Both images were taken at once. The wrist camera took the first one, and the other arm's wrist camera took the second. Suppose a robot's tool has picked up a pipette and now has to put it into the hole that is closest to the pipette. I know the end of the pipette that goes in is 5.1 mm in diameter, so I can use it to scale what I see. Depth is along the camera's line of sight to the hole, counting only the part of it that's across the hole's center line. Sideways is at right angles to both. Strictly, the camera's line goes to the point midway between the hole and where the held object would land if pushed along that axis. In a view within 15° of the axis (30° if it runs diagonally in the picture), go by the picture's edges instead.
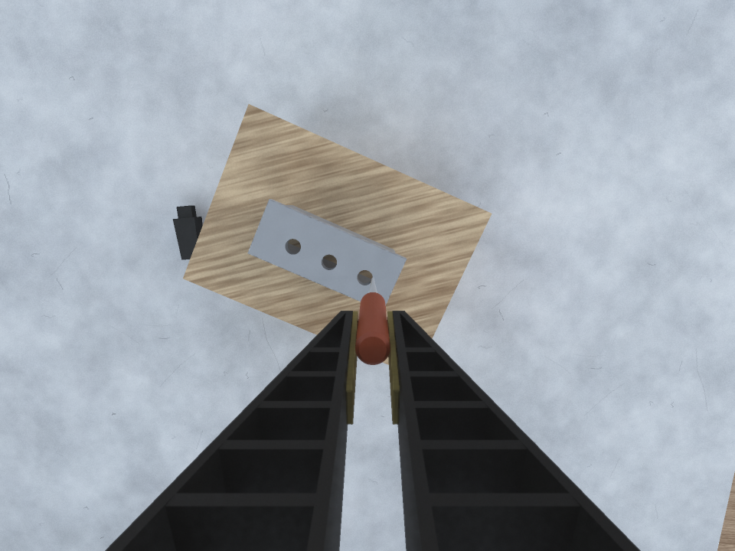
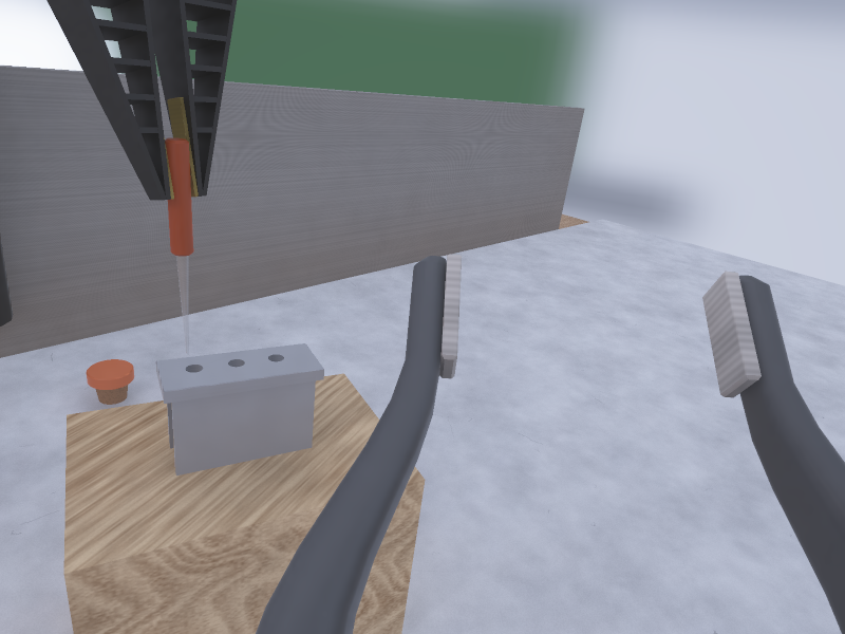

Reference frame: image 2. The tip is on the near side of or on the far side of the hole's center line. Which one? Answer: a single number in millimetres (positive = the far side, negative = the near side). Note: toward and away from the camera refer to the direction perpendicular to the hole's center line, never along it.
-3.2

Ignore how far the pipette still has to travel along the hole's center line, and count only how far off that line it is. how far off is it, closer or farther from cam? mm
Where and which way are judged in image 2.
closer, 3.2 mm

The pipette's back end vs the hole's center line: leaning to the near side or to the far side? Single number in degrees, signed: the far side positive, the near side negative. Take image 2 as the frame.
1
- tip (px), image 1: [372, 278]
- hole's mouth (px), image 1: [364, 277]
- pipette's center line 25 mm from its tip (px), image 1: [372, 289]
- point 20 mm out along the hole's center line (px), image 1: [364, 285]
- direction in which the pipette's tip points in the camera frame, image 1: [0.00, -0.17, 0.99]
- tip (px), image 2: [187, 354]
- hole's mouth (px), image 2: [194, 368]
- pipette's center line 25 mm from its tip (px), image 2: [184, 303]
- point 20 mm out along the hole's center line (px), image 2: [192, 330]
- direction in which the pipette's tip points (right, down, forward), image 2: [-0.11, 0.92, 0.38]
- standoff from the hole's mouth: 9.4 mm
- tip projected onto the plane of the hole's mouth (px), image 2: [188, 372]
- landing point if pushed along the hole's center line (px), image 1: [372, 275]
